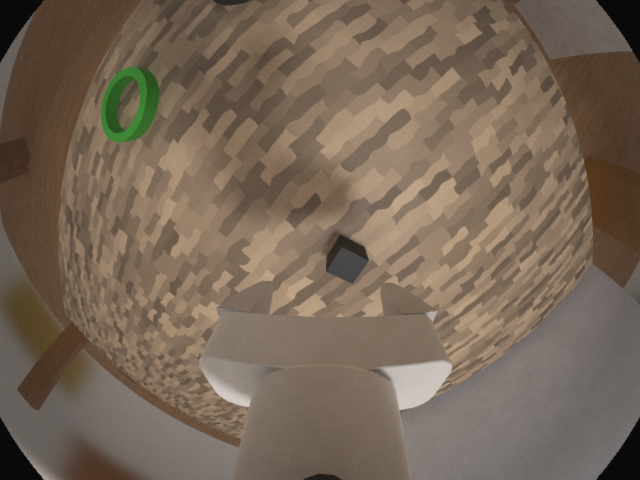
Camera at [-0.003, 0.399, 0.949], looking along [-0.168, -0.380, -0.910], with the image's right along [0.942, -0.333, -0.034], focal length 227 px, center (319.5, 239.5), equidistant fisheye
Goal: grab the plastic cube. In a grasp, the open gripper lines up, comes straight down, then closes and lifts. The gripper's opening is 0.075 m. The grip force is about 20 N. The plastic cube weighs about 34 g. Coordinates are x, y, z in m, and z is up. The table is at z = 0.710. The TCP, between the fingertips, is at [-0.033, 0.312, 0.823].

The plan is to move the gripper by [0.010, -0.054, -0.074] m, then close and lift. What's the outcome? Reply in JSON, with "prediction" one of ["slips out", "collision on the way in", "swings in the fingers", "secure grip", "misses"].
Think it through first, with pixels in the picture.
Open fingertips: [317, 282] and [386, 282]
Their height above the table: 0.040 m
Way in: clear.
Between the pads: nothing. They close 0.006 m short of it.
Answer: {"prediction": "misses"}

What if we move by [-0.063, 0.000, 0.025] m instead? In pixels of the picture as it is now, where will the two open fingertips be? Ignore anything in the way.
[193, 322] and [292, 334]

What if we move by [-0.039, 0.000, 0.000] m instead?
[228, 296] and [327, 301]
